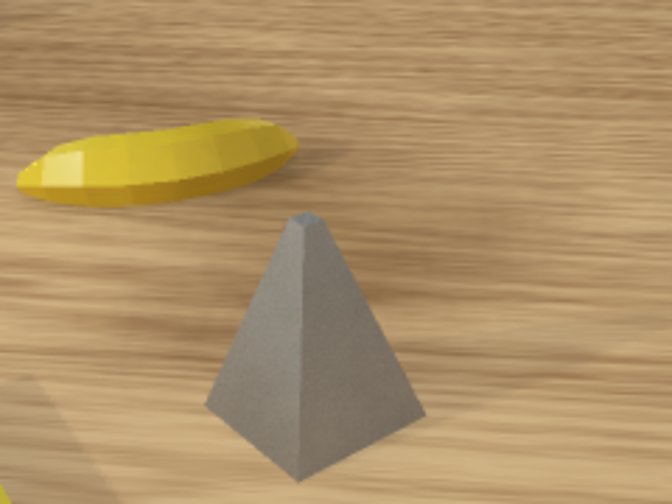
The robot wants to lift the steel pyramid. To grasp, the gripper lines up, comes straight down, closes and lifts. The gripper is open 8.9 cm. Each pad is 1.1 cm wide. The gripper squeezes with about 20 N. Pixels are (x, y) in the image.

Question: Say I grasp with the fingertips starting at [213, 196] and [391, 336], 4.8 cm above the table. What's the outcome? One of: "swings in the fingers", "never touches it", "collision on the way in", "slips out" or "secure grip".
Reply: secure grip
